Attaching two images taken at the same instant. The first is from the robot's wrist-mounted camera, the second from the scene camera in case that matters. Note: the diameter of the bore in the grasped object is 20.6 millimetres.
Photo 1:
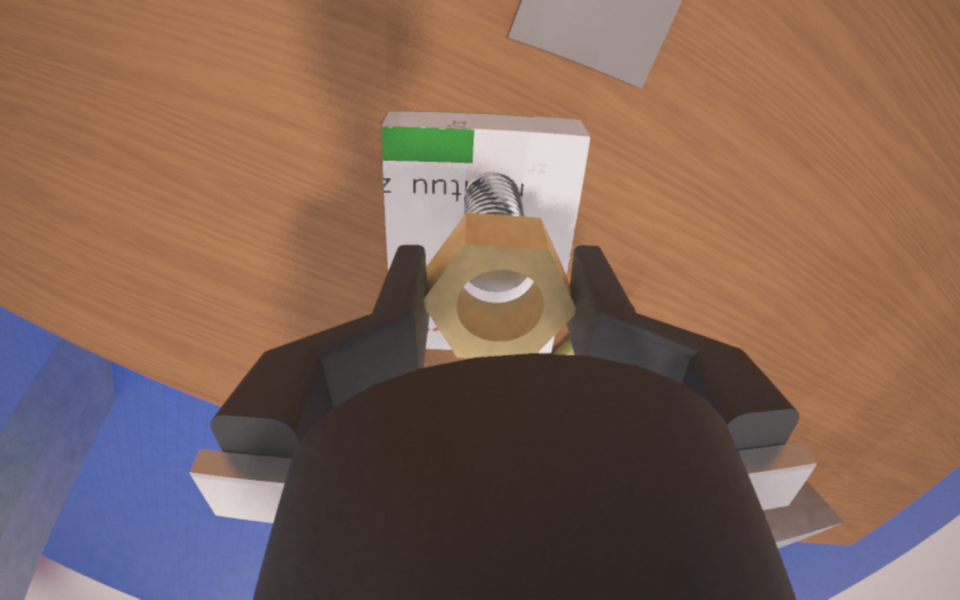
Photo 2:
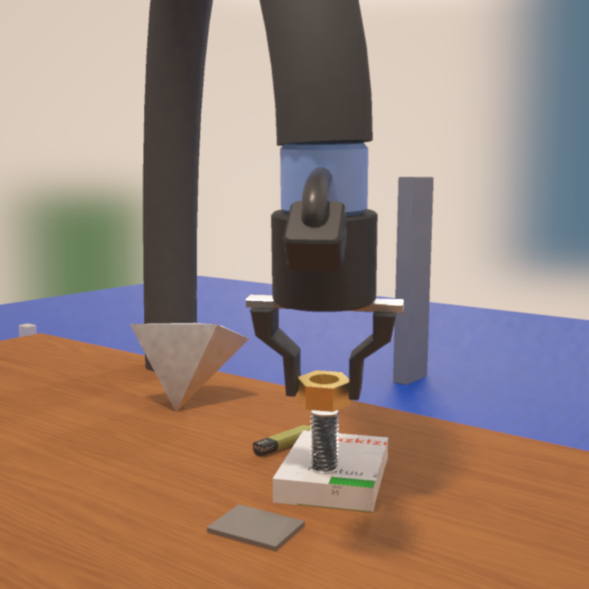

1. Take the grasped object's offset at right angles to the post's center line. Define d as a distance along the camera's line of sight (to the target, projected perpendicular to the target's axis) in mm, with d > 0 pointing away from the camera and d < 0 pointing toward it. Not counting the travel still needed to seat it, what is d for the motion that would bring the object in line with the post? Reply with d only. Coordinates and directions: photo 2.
3.9

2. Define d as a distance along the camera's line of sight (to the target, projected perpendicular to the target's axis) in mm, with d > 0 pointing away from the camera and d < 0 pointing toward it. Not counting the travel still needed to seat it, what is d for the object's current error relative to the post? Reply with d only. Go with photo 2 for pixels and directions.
-3.9

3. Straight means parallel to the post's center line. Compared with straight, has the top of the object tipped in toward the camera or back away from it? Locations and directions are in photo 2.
It has tipped 5 degrees in toward the camera.

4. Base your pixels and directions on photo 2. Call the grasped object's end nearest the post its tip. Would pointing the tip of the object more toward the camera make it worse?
No
